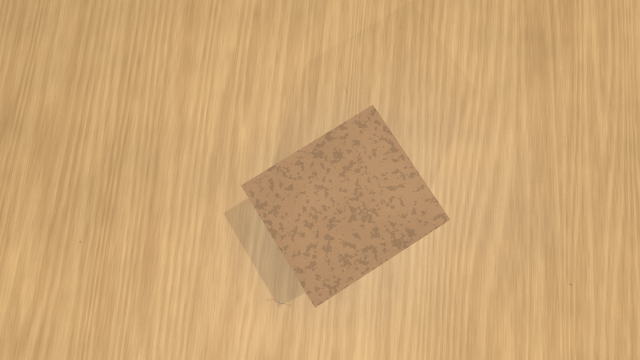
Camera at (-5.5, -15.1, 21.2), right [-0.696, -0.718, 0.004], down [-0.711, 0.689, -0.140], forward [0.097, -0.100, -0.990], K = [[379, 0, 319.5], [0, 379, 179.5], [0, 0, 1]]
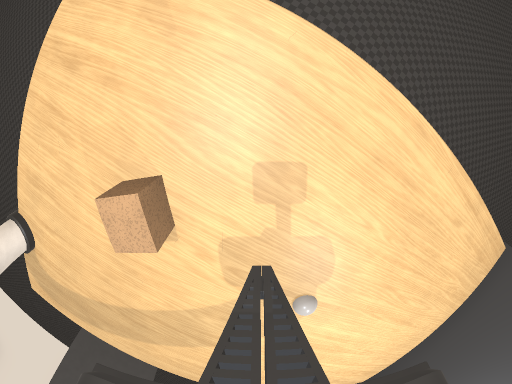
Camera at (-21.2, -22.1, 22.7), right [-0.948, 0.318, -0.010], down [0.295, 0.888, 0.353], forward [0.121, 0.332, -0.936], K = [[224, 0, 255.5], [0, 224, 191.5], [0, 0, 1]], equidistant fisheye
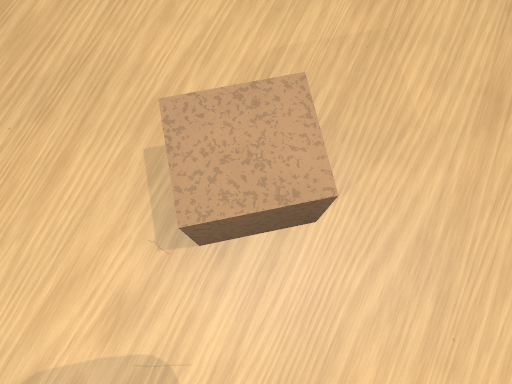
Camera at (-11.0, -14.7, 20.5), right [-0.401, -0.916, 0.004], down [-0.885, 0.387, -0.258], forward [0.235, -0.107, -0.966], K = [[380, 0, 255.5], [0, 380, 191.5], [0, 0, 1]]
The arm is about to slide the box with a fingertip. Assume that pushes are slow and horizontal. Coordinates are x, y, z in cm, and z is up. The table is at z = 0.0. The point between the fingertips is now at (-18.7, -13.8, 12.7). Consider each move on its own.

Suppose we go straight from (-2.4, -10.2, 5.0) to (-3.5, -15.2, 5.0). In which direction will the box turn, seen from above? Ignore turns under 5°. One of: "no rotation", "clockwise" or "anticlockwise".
clockwise

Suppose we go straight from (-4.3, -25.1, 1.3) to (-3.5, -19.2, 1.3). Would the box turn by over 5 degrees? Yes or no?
Yes

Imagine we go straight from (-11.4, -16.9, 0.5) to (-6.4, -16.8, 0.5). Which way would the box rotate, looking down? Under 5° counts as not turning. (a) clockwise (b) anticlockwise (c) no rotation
c

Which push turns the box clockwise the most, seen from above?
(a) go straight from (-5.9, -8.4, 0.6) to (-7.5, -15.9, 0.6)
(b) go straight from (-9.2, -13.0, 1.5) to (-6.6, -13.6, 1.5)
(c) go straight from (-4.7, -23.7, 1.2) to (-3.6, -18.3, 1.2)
(b)

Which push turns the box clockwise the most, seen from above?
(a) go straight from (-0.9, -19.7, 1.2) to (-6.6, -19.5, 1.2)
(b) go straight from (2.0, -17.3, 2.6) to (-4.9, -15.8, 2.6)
(a)

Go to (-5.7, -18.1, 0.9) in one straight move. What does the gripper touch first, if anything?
The box
